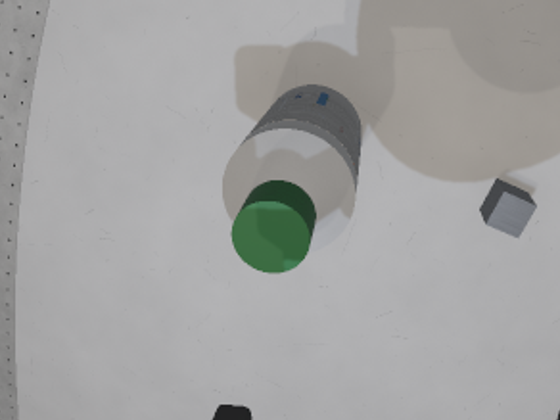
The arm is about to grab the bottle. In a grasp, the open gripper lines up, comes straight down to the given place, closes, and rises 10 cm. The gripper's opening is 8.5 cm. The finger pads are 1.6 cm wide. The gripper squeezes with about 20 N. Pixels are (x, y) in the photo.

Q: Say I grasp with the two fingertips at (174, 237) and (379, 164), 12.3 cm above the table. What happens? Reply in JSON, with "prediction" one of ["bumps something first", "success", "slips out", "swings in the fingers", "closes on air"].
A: {"prediction": "success"}
